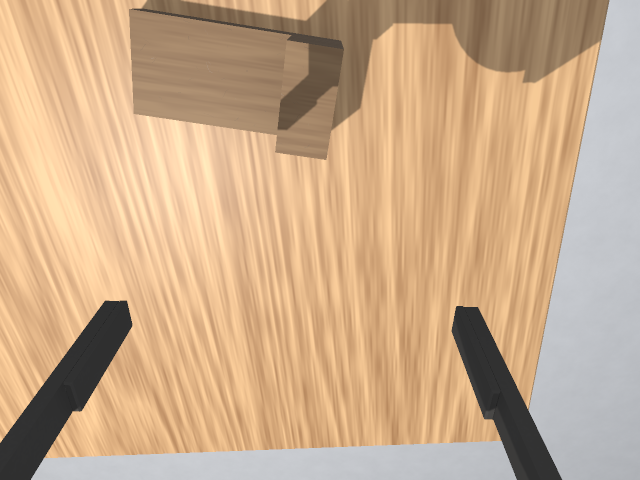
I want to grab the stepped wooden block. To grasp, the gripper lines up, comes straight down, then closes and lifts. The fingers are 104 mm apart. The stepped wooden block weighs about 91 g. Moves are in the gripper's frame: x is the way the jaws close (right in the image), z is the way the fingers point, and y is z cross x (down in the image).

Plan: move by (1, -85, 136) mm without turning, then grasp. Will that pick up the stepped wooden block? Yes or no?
No
